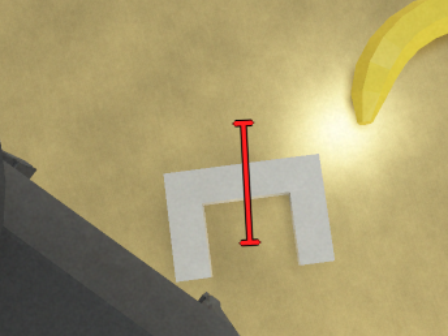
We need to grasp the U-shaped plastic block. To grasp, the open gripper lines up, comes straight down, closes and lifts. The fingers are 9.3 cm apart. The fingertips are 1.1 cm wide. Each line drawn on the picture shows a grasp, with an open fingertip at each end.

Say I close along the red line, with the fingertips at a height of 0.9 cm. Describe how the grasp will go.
It's held firmly, and lifts cleanly.
